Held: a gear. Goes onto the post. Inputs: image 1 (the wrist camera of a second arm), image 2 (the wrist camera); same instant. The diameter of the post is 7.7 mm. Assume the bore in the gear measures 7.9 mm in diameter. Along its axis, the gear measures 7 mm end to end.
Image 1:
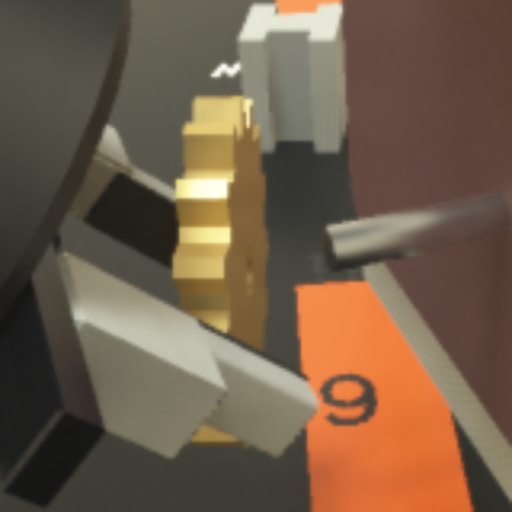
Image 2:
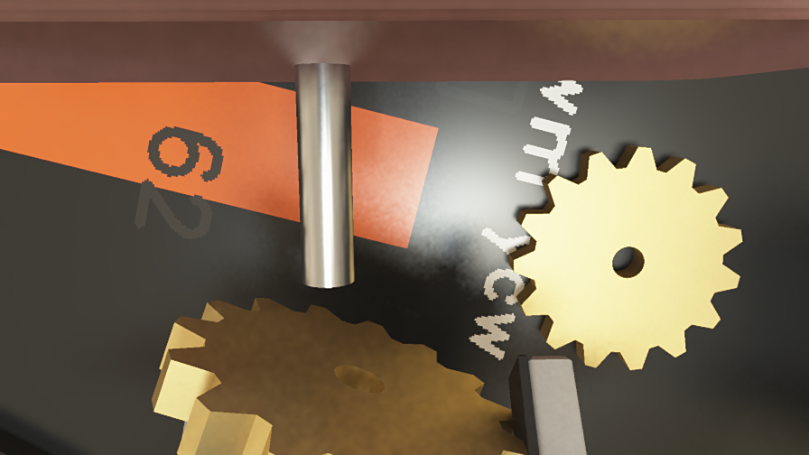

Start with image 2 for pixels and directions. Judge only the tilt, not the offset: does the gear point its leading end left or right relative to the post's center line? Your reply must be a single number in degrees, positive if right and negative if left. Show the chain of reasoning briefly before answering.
Leading end at (359, 378)
10 mm back along its center line: (337, 437)
If it were straight, that would be at (360, 440)
The difference has a component of 23.7 px left
At about 6.64 px/mm, that's 23.7 / 6.64 = 3.6 mm
Its rear end leans asin(3.6 / 10) = 21° that way, so its leading end points right
Final answer: 21

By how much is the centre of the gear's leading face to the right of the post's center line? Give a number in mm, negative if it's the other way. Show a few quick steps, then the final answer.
Leading end at (359, 378), post at (328, 280)
Gap along the axis ≈ 14.6 mm
Pushed straight on, it lands at (357, 283)
Its miss has a component of 29.4 px right
Scale that way ≈ 6.89 px/mm
Offset = 29.4 / 6.89 = 4.3 mm
Final answer: 4.3

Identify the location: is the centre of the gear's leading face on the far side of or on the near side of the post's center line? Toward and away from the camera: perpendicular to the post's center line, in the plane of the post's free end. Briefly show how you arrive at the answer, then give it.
Image 2: leading end at (359, 378), post at (328, 280)
Image 1: leading end at (249, 271), post at (328, 249)
Let g be the gap along the axis, d the offset away from image 2's camera, and s the offset to the right in image 2
s ≈ 4.3 mm
In image 2 it looks 14.7 mm out along the axis: 0.97 g - 0.26 d + 0.01 s = 14.7
In image 1 it looks 0.8 mm across the axis (down is positive): 0.79 d + 0.61 s = 0.8
Solving: g = 14.5 mm, d = -2.3 mm
Final answer: Near side
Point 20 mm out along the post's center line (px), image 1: (210, 274)
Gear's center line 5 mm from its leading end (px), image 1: (218, 271)
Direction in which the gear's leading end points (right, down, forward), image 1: [1.00, 0.00, -0.07]
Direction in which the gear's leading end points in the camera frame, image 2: [0.35, -0.92, -0.15]
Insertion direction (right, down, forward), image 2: [0.00, -0.98, -0.18]
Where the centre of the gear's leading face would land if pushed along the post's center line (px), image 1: (336, 253)
